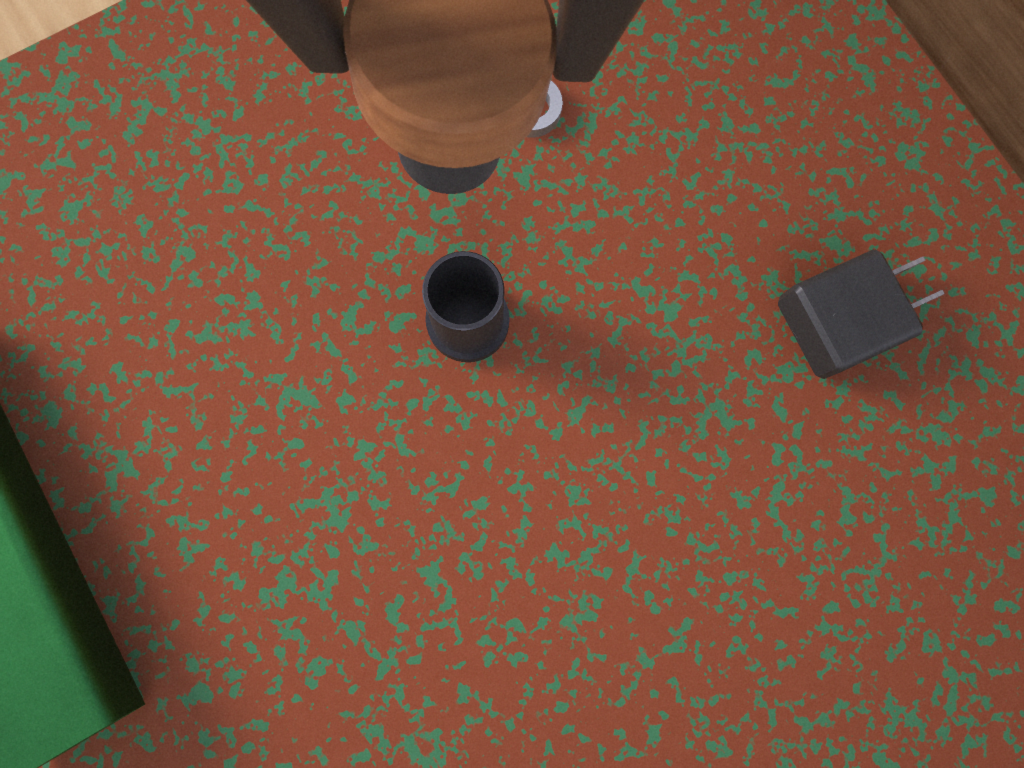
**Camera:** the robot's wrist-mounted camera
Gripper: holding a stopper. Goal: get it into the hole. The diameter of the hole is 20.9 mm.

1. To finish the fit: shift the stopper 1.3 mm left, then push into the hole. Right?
Not yet. Tilt the stopper's top 4° left, pivoting on its tip. Then make that move, and guide it straight in.
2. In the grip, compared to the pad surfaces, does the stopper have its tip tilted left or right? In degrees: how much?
Left, 4°
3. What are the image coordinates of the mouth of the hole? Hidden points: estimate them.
[463, 289]
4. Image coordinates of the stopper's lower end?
[449, 145]
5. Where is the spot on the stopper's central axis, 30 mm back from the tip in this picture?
[451, 39]
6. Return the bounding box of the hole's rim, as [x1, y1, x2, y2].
[427, 255, 498, 324]
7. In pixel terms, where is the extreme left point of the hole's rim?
[427, 294]
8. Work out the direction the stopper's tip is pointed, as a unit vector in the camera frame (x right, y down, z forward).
[-0.10, 0.17, 0.98]
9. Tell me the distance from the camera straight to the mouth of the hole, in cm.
21.8 cm
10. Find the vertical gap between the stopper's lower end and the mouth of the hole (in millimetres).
86.9 mm
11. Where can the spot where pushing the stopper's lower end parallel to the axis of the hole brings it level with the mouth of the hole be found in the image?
[467, 290]
